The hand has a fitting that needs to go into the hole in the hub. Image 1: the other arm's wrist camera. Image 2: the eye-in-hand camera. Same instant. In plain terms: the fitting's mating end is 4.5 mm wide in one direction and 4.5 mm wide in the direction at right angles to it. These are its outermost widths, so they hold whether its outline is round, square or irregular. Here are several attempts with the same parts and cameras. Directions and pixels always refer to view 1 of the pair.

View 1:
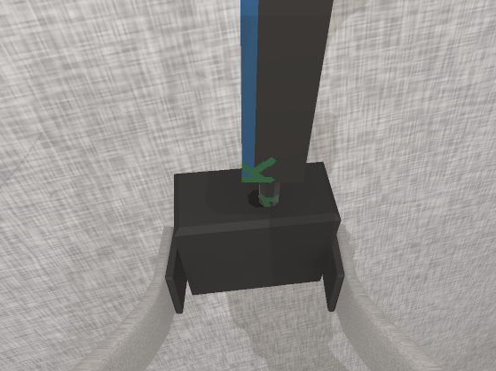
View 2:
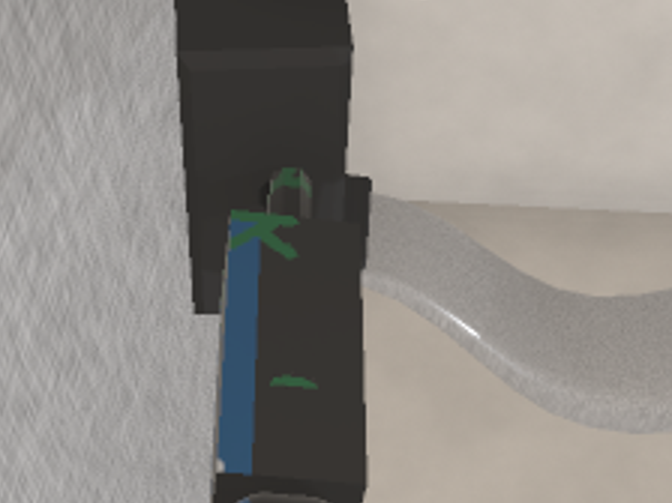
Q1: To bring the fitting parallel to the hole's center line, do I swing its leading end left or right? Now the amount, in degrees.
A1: 0°
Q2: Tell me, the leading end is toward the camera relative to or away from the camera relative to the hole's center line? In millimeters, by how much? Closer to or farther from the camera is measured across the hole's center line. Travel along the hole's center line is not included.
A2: 0.5 mm toward
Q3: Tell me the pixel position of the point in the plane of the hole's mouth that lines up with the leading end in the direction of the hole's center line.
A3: [268, 200]

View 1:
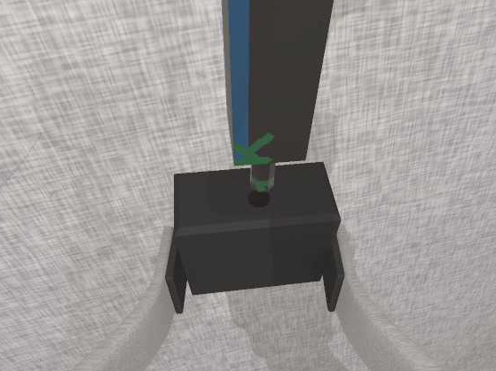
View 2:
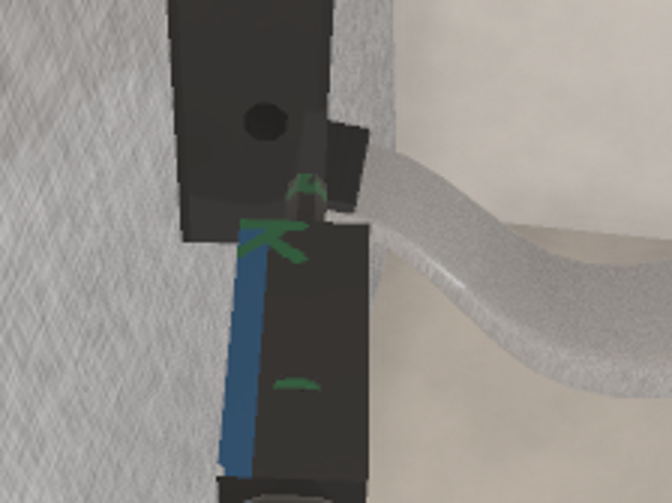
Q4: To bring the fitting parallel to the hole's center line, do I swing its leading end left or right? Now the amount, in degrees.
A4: 0°
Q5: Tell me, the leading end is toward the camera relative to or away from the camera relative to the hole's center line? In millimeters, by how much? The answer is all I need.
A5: 5.0 mm toward
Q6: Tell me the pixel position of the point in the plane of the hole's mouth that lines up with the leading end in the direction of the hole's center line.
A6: [260, 215]
